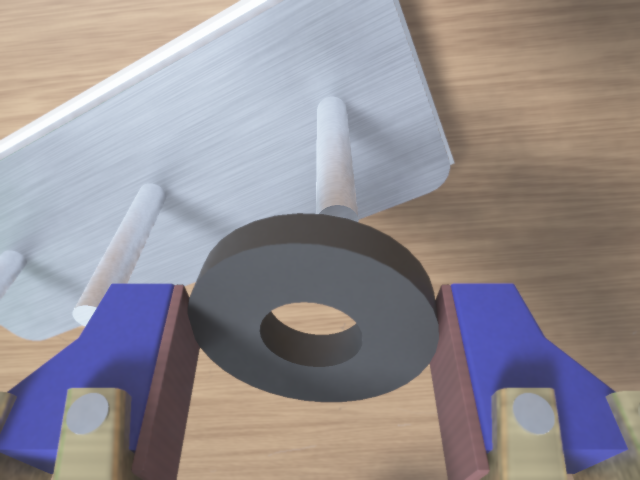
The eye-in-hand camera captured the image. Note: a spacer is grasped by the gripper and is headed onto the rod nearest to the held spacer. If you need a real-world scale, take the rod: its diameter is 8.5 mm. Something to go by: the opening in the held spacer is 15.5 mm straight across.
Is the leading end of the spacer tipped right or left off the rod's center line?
right
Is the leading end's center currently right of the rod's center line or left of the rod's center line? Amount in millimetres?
4 mm left
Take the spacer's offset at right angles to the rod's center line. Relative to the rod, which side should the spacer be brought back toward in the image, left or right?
Right
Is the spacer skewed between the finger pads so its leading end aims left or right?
right
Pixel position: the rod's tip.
(337, 222)
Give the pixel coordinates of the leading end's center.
(315, 304)
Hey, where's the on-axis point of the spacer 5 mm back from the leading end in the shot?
(311, 329)
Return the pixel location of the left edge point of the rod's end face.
(315, 222)
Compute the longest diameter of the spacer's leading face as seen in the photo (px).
235
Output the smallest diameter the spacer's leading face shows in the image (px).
156
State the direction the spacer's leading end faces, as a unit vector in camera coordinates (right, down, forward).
[0.10, -0.65, 0.75]
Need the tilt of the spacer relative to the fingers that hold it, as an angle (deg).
12
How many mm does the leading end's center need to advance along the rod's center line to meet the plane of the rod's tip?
21 mm
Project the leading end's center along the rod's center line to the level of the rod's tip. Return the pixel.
(316, 222)
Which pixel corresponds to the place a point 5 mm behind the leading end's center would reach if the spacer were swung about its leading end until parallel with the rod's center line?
(315, 329)
